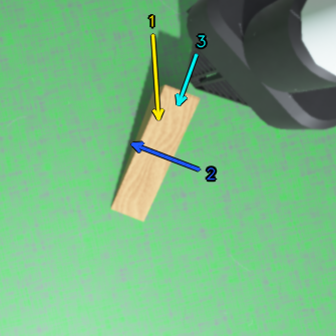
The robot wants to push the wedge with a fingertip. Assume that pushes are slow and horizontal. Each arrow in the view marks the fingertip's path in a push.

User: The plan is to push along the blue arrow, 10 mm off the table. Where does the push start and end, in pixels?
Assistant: From (198, 169) to (133, 144)

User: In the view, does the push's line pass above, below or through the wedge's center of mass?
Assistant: Below it

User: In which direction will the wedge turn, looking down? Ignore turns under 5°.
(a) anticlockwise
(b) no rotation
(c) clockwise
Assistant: c
